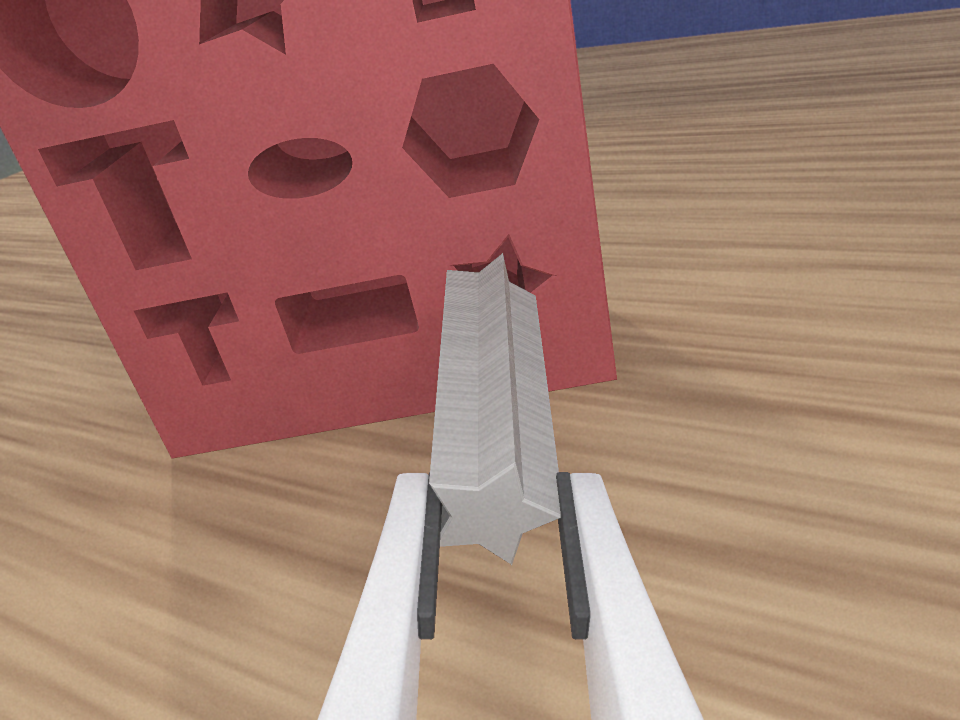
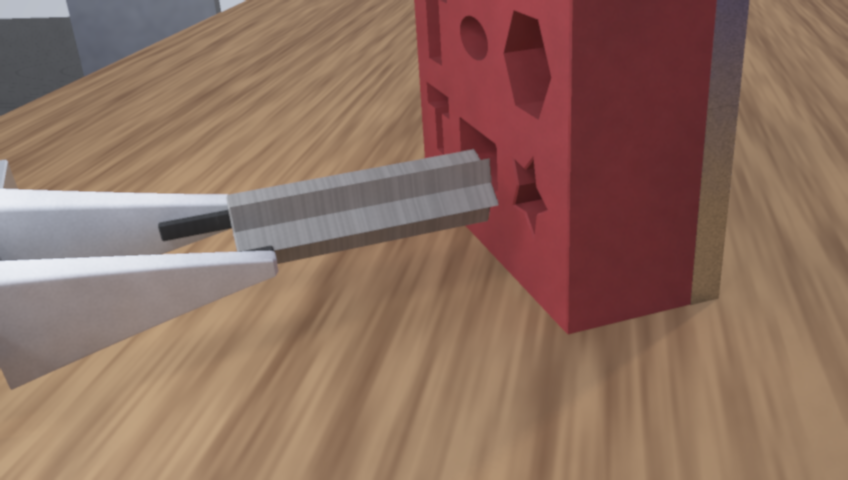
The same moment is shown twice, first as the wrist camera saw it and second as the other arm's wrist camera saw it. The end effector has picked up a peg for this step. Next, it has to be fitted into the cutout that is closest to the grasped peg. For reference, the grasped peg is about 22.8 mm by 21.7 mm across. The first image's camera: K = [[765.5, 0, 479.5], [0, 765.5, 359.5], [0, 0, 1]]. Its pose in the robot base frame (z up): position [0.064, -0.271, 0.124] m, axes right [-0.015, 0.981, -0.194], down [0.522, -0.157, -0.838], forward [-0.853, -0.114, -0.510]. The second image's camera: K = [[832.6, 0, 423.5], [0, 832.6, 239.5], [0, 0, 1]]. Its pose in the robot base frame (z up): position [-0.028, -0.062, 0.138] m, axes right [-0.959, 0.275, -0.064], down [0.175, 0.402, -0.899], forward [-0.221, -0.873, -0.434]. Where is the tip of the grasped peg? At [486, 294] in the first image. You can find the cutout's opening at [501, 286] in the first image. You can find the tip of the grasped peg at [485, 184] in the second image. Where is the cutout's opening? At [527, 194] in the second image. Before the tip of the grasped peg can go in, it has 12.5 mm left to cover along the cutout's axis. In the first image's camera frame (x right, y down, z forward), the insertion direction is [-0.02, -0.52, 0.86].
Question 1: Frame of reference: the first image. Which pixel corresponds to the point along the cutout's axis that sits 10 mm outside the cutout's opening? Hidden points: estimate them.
[503, 303]
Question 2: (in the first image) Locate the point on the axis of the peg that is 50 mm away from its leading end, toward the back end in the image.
[488, 416]
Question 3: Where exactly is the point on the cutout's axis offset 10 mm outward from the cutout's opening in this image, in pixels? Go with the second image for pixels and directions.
[497, 199]
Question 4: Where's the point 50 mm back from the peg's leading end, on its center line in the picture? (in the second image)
[327, 215]
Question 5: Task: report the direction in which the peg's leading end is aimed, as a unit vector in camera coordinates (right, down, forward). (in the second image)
[0.95, -0.20, 0.22]
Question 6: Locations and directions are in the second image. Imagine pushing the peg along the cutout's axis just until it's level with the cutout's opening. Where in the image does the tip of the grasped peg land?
[522, 177]
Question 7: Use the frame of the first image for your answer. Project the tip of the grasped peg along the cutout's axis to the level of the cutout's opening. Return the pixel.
[485, 273]
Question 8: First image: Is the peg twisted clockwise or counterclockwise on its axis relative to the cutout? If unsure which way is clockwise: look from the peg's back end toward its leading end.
Clockwise
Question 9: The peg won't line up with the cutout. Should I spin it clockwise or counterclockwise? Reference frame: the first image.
Spin it 11° counterclockwise.
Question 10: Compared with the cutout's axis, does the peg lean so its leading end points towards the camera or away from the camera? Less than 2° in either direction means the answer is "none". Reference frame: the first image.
none
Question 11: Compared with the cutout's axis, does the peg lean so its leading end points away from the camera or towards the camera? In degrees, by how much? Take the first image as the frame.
Towards, 1°
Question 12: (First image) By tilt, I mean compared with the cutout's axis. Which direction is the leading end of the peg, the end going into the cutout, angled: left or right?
right
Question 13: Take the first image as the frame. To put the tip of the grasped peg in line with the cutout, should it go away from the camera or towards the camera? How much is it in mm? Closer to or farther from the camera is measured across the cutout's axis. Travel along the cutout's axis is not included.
Away, 4.1 mm
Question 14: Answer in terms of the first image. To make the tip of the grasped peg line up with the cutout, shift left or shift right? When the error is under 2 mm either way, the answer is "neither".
Right
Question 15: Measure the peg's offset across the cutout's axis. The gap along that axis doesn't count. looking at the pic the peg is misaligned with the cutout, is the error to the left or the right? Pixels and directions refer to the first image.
to the left
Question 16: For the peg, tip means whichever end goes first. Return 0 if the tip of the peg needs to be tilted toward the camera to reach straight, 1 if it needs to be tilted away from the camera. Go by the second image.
1
